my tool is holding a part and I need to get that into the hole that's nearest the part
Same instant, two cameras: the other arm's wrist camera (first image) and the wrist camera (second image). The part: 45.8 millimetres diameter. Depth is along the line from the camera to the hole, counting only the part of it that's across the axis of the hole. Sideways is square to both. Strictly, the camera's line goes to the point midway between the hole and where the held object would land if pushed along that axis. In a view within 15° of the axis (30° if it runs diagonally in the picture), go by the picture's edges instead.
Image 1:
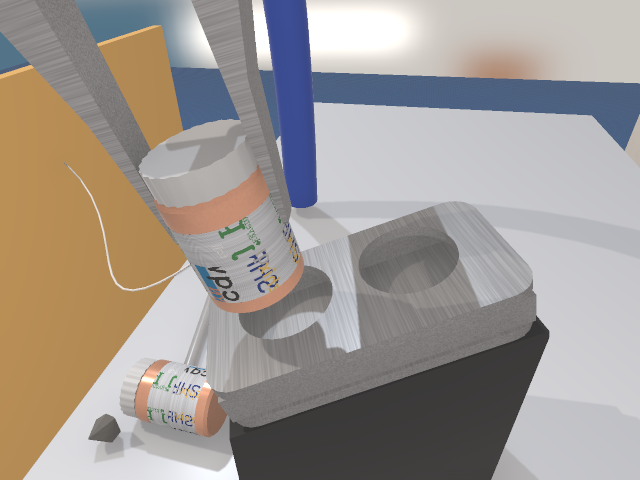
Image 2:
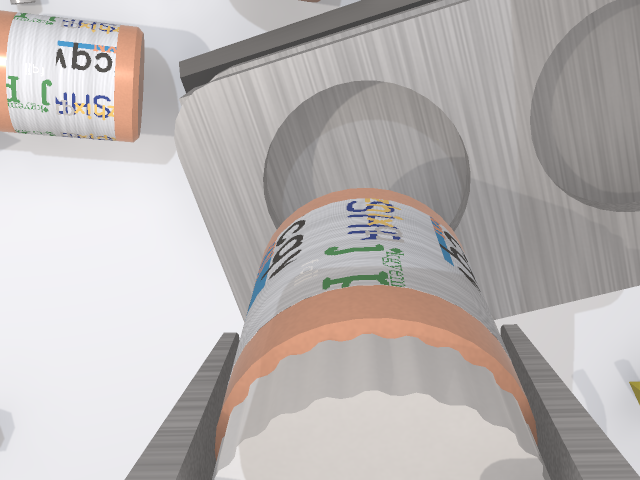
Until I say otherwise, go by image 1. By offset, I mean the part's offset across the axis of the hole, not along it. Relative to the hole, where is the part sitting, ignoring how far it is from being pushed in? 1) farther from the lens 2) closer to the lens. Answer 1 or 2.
2
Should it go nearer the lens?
No
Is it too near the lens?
Yes
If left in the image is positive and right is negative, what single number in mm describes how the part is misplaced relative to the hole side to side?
+7 mm
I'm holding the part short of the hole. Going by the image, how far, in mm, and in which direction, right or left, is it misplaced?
7 mm, left
